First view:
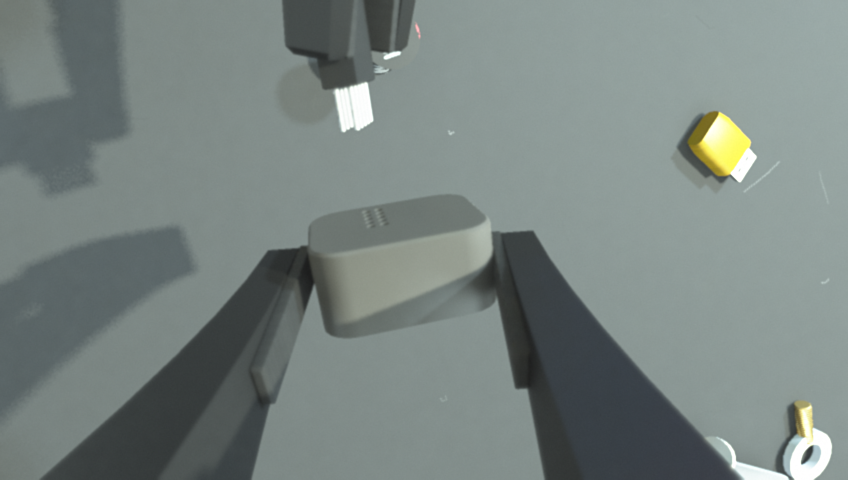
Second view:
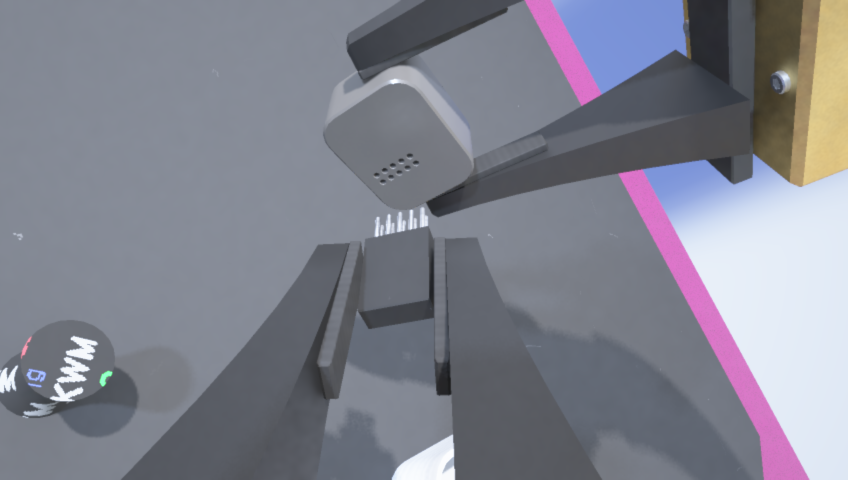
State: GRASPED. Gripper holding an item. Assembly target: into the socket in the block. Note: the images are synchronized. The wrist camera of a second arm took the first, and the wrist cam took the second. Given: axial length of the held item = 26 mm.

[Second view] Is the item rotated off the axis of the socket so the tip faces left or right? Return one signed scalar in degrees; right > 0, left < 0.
0
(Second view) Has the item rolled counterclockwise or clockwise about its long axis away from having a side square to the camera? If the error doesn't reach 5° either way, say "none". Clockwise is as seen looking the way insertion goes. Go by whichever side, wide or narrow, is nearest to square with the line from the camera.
counterclockwise
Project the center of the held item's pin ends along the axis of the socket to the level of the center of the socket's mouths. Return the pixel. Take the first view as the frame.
(373, 220)
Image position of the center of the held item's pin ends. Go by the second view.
(401, 218)
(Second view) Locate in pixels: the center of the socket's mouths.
(396, 169)
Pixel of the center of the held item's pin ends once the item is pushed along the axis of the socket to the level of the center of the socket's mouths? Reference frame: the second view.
(404, 167)
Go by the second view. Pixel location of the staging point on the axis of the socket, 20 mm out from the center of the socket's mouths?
(392, 225)
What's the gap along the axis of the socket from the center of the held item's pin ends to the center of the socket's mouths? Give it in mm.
18.3 mm
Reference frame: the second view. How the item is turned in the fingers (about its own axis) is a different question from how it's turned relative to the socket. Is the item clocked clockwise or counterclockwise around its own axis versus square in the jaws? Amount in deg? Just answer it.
counterclockwise, 12°
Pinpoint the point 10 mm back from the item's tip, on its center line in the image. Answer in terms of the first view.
(348, 68)
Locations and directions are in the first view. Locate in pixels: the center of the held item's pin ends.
(357, 125)
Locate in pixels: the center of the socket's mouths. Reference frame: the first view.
(374, 217)
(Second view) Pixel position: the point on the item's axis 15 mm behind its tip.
(399, 268)
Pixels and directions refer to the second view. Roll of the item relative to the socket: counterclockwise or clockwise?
clockwise
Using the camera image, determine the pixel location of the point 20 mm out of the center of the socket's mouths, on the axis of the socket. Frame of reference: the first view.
(358, 115)
